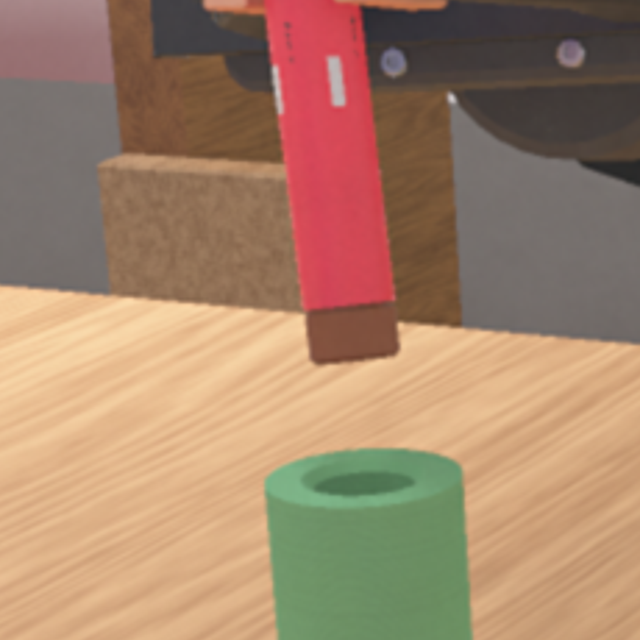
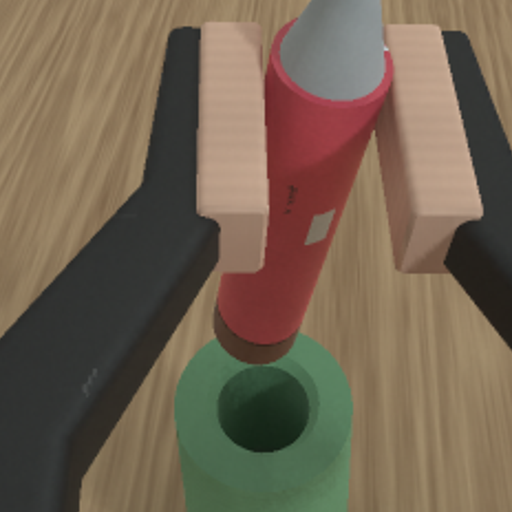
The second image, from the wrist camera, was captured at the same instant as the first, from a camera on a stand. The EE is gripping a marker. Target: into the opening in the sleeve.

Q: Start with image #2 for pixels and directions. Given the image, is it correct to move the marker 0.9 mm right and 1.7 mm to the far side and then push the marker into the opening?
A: Not yet. That move goes the wrong way. Tilt the marker's top 8.7° left and 11.5° to the far side, pivoting on its bottom. Shift the marker 0.9 mm right and 1.7 mm to the near side. Then slide it straight in.
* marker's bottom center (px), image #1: (356,361)
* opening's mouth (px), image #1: (363,476)
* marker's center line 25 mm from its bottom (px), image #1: (336,201)
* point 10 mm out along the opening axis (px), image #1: (359,416)
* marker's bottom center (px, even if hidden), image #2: (254,324)
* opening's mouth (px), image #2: (262,401)
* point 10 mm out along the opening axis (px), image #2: (261,367)
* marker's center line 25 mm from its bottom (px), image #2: (276,249)
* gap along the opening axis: 19.6 mm
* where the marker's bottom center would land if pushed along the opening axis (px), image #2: (257,393)
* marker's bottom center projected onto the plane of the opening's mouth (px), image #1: (364,480)
